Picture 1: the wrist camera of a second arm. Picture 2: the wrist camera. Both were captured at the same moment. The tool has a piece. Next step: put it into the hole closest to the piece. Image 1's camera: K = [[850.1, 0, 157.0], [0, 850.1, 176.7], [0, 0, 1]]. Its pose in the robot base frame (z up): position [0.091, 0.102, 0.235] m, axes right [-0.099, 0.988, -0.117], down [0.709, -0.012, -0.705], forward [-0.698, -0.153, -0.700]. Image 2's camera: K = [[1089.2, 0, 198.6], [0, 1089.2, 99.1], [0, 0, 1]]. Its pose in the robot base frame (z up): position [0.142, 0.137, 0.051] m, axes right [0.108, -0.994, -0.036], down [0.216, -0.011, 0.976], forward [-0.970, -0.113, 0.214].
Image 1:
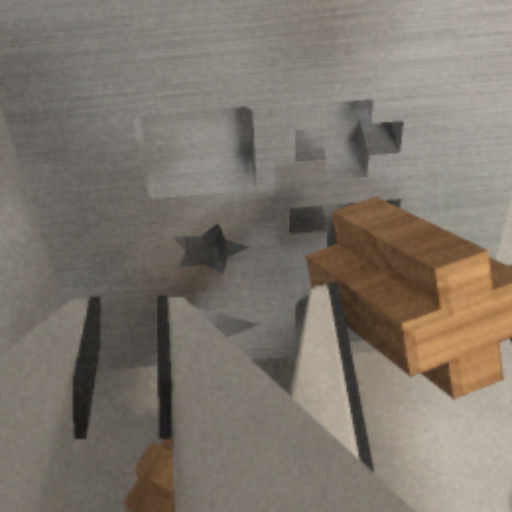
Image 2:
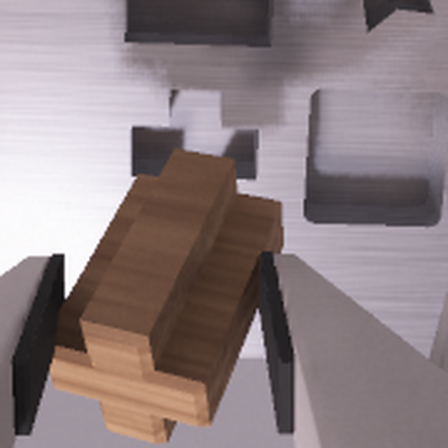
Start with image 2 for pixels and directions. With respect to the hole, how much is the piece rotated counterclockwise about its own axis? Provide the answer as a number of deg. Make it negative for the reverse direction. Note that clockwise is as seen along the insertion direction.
2.2

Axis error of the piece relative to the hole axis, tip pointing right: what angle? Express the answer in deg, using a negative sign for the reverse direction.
21.3

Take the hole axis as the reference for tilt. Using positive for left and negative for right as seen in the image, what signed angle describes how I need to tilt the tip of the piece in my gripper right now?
21.3°

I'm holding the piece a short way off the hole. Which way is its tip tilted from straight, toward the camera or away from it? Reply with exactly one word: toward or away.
toward

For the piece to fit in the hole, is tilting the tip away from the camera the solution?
Yes

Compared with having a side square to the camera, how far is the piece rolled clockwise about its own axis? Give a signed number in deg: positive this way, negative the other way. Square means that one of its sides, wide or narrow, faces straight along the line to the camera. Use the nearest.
-22.4
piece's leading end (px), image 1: (360, 256)
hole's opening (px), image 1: (348, 141)
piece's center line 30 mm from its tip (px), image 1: (452, 314)
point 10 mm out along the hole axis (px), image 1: (355, 173)
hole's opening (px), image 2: (194, 152)
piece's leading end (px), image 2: (213, 203)
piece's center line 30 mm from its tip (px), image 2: (139, 355)
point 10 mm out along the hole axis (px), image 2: (194, 167)
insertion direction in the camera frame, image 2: [-0.01, -0.21, 0.98]
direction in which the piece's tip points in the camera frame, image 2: [0.34, -0.62, 0.71]
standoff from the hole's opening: 32.2 mm
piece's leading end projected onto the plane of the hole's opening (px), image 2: (210, 149)
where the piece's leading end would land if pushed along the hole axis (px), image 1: (335, 145)

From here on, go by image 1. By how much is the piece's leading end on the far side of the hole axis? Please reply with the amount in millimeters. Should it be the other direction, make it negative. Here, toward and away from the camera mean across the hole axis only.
0.1
